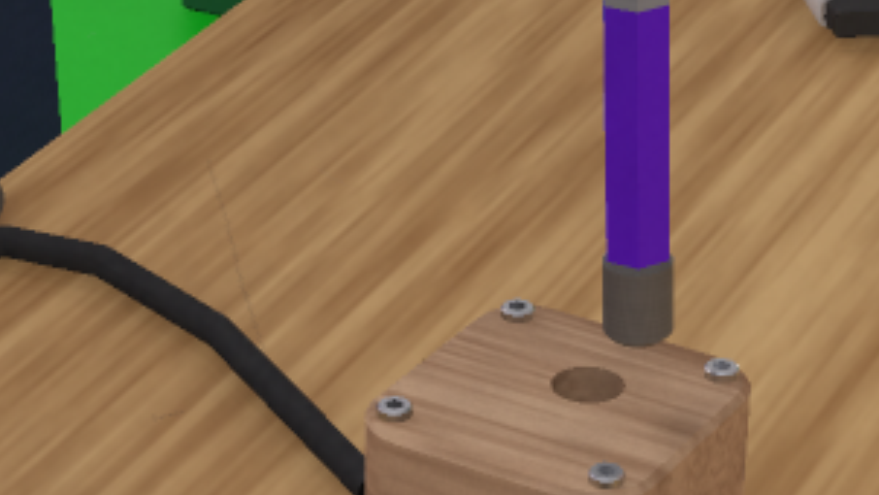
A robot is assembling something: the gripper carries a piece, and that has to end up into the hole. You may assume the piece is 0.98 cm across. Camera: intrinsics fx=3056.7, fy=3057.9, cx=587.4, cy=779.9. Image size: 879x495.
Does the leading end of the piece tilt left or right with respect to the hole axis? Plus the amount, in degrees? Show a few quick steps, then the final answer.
Leading end at (638, 334)
30 mm back along its center line: (636, 132)
If it were straight, that would be at (646, 133)
The difference has a component of 10.0 px left
At about 7.54 px/mm, that's 10.0 / 7.54 = 1.3 mm
Its back end leans asin(1.3 / 30) = 2° that way, so its leading end points right
=> Right, 2°
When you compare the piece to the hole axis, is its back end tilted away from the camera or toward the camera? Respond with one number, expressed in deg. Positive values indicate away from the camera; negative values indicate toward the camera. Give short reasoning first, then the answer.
Leading end at (638, 334)
30 mm back along its center line: (636, 132)
If it were straight, that would be at (646, 133)
The difference has a component of 1.3 px away from the camera
At about 3.22 px/mm, that's 1.3 / 3.22 = 0.4 mm
Its back end leans asin(0.4 / 30) = 1° that way, so its leading end points toward the camera
=> 1
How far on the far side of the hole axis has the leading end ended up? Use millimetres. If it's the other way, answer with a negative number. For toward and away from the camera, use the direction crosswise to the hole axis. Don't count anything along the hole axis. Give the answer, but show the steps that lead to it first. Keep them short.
Leading end at (638, 334), hole at (588, 384)
Gap along the axis ≈ 9.6 mm
Pushed straight in, it lands at (635, 395)
Its miss has a component of 8.6 px toward the camera
Scale that way ≈ 3.52 px/mm
Offset = 8.6 / 3.52 = 2.4 mm
=> -2.4
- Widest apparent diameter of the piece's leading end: 56 px
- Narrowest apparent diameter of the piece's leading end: 26 px
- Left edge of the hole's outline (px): (550, 383)
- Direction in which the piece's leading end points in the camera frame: [0.02, 0.81, 0.59]
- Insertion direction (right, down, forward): [-0.03, 0.80, 0.60]
